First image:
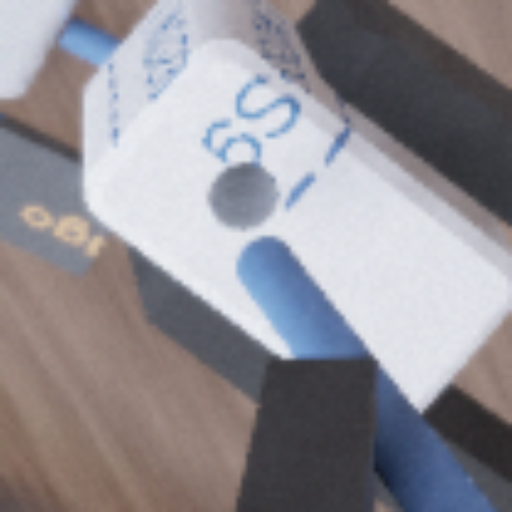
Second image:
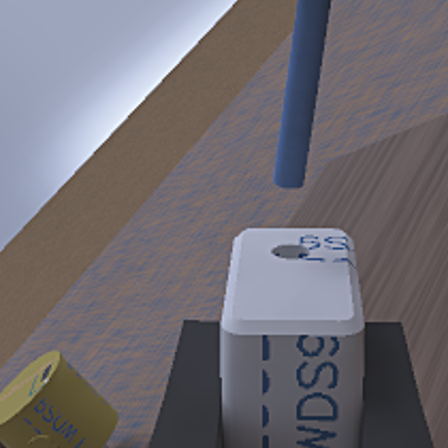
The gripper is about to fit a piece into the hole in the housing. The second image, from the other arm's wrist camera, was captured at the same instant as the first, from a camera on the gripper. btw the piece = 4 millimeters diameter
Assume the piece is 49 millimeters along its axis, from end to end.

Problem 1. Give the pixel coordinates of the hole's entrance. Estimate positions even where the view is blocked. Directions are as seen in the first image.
(244, 197)

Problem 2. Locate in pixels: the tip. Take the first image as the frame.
(264, 264)

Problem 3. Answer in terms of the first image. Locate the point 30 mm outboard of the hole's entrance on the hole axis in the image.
(277, 367)

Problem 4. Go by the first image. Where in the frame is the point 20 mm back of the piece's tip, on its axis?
(353, 382)

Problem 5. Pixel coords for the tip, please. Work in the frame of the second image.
(288, 181)

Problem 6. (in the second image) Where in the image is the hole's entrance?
(291, 251)

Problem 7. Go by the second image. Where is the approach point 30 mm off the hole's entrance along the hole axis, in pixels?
(293, 26)

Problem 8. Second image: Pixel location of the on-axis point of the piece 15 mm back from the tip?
(303, 73)

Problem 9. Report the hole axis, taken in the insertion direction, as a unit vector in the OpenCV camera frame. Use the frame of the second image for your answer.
[-0.01, 0.98, 0.21]

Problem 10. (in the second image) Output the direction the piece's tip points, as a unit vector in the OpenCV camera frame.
[-0.13, 0.92, 0.36]

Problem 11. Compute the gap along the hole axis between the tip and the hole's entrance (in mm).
10.0 mm

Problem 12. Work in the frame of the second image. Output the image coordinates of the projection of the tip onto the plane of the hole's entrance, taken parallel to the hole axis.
(287, 255)

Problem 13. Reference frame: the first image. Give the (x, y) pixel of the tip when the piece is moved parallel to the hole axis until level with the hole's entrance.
(254, 213)

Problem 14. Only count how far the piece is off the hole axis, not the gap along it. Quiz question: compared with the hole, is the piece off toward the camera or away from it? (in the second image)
Toward it

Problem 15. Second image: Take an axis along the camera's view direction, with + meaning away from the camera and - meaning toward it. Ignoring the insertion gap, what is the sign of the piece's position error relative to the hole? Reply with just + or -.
-

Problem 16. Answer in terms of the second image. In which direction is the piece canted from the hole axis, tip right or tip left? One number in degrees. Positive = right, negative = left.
-7

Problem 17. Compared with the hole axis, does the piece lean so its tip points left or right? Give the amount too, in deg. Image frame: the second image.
left, 7°

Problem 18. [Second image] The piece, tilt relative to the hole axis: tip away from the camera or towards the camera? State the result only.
away

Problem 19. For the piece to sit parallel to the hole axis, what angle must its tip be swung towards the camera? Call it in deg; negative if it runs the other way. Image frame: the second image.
9
